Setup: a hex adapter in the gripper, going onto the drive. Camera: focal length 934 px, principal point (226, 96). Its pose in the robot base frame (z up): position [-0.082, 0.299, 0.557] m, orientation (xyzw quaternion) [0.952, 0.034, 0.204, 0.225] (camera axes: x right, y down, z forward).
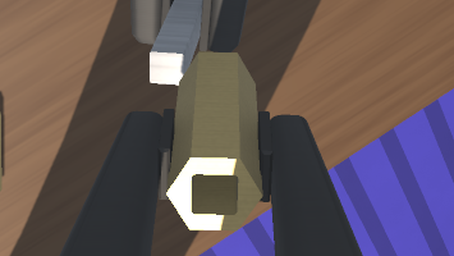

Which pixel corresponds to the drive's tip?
(166, 68)
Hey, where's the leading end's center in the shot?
(217, 82)
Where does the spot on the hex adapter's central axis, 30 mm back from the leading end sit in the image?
(215, 161)
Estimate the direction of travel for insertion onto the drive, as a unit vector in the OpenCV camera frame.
[0.11, -0.43, 0.90]
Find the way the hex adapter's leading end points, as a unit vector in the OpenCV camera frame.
[0.00, -0.42, 0.91]
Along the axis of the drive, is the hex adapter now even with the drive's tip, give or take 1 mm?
yes
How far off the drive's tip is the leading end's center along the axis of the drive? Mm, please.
0.8 mm
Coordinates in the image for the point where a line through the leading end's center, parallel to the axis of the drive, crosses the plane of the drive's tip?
(217, 80)
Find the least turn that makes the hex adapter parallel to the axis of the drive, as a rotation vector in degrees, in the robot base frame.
[1, -6, 1]
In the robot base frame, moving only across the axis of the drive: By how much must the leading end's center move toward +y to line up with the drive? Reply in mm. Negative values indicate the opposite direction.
+0.5
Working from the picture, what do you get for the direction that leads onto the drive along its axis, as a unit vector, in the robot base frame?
[0.47, 0.03, -0.88]
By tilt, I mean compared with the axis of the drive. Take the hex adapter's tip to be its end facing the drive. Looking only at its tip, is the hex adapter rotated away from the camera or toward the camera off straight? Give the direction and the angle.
Away from the camera, 2°
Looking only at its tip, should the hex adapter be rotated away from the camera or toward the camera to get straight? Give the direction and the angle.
Toward the camera, 2°
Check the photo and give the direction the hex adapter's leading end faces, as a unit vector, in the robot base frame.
[0.38, 0.01, -0.93]
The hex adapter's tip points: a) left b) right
a
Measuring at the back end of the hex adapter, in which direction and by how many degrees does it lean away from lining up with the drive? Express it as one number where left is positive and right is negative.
-5°
